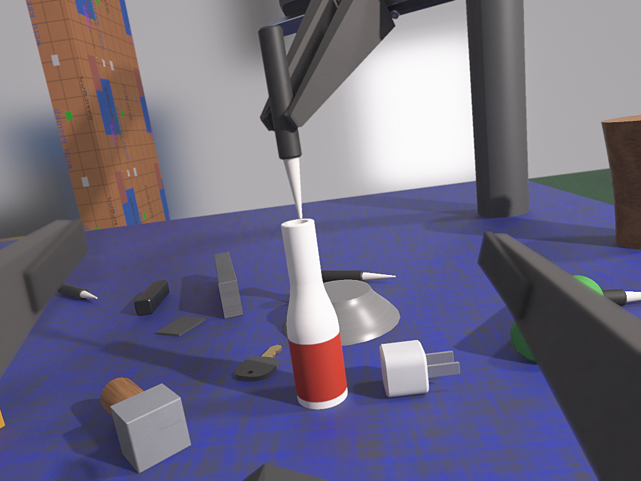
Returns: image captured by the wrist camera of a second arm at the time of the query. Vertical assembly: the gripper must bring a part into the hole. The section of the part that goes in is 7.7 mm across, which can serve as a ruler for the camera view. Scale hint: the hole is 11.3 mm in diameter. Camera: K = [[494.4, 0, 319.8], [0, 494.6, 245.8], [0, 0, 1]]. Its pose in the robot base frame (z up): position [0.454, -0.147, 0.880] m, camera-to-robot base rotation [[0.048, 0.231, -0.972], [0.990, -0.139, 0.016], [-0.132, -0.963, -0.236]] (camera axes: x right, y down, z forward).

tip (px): (300, 218)
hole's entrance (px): (297, 222)
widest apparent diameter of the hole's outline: 22 px
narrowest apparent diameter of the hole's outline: 4 px
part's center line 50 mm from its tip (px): (283, 114)
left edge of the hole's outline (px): (286, 223)
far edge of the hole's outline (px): (297, 220)
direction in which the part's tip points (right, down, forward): [0.15, 0.96, 0.22]
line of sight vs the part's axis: 80.8 degrees
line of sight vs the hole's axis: 79.5 degrees
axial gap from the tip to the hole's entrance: 2.5 mm
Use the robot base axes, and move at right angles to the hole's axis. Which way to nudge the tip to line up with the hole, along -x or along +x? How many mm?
Can't tell exactly from this view: somewhere between 7.0 mm -x and 5.0 mm +x. I'd look again from closer, or from another side.
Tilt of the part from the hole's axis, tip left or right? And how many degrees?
right, 1.0 degrees
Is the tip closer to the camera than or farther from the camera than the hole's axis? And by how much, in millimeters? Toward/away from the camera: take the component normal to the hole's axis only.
Can't tell exactly from this view: probably between 6.0 mm closer and 6.0 mm farther. I'd look again from closer, or from another side.
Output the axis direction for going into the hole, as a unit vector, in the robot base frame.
[0.00, 0.00, -1.00]
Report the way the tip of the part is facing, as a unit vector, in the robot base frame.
[0.02, 0.02, -1.00]
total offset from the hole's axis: 4.4 mm
